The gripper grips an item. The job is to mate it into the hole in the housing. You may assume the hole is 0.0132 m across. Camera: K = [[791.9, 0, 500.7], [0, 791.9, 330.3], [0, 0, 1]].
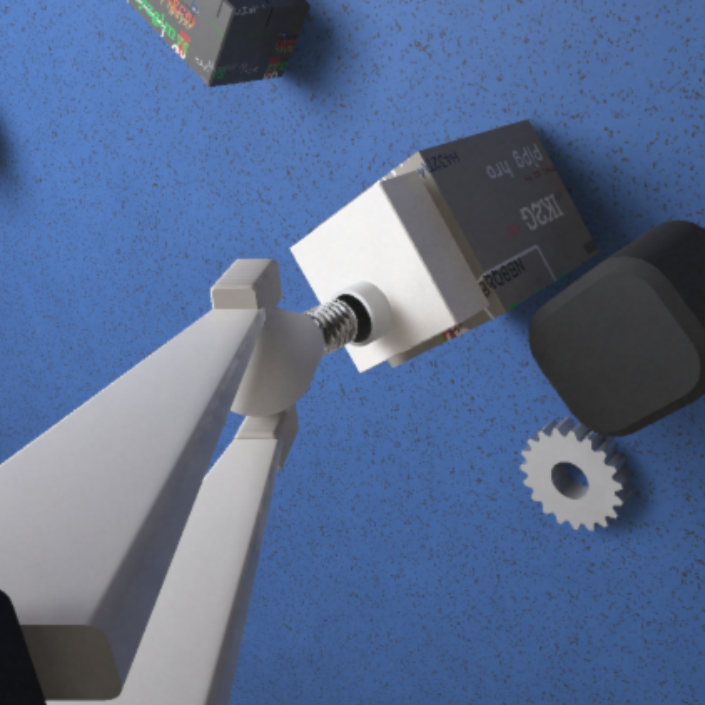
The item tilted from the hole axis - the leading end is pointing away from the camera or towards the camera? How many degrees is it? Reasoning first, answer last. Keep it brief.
Leading end at [341, 320]
20 mm back along its center line: [282, 349]
If it were straight, that would be at [283, 350]
The difference has a component of 0.6 px away from the camera
At about 2.62 px/mm, that's 0.6 / 2.62 = 0.2 mm
Its rear end leans asin(0.2 / 20) = 1° that way, so its leading end points towards the camera
Final answer: Towards, 1°
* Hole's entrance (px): [351, 318]
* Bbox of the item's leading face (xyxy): [325, 299, 358, 341]
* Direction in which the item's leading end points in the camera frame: [0.55, -0.34, 0.77]
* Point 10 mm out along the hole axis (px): [324, 332]
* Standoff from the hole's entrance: 2.2 mm
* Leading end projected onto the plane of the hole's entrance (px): [347, 317]
